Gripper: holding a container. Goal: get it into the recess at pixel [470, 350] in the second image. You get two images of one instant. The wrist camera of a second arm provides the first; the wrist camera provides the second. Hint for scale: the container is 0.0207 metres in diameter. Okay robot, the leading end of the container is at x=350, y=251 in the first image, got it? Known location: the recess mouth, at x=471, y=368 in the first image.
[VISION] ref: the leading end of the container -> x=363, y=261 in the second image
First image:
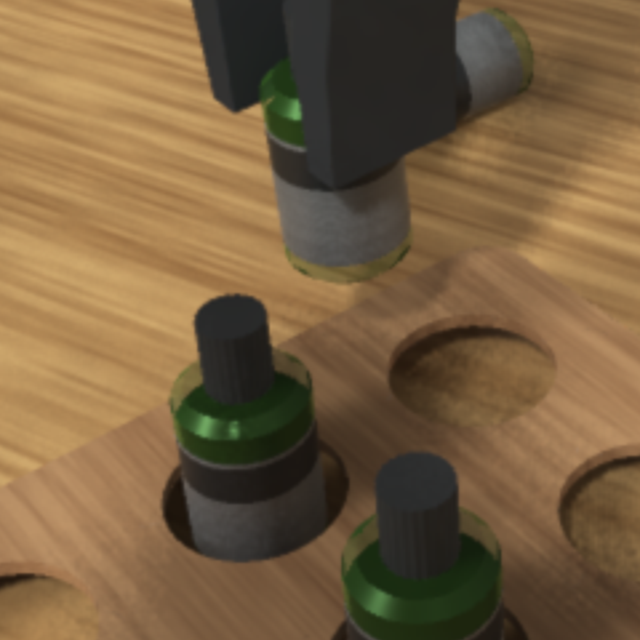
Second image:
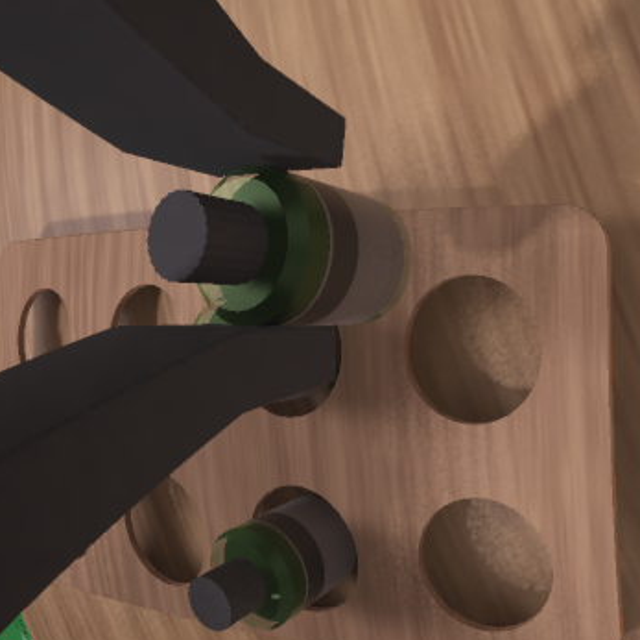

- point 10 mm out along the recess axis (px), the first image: x=470, y=321
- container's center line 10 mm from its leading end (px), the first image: x=343, y=201
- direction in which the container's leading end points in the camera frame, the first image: [0.05, 0.82, 0.57]
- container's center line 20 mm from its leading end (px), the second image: x=297, y=252
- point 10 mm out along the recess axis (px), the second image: x=452, y=352
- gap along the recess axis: 21.7 mm
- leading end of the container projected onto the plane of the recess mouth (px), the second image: x=413, y=268
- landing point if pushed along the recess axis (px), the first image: x=359, y=353
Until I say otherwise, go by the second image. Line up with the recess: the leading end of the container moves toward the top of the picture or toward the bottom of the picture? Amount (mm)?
down, 15.5 mm
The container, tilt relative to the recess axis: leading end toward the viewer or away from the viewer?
toward
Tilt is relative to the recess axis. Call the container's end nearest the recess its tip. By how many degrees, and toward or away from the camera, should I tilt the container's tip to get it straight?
2 degrees, away from the camera.
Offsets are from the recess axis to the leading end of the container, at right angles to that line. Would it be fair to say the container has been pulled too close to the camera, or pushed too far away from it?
pushed
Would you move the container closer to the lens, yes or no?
Yes
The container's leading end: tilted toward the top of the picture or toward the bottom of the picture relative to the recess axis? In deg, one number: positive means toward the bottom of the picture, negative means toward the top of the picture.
0
